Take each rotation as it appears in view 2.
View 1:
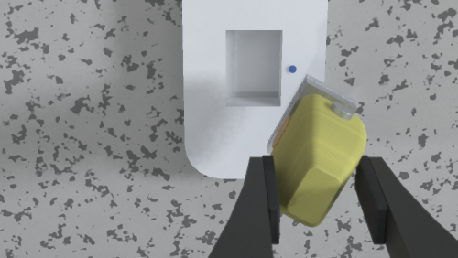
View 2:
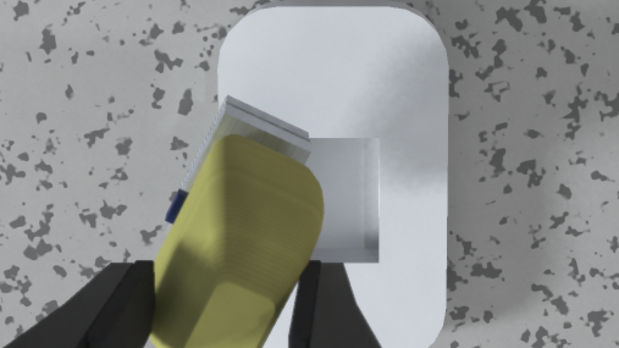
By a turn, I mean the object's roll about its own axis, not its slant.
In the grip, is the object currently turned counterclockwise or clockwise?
Clockwise

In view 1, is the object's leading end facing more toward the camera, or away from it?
Away
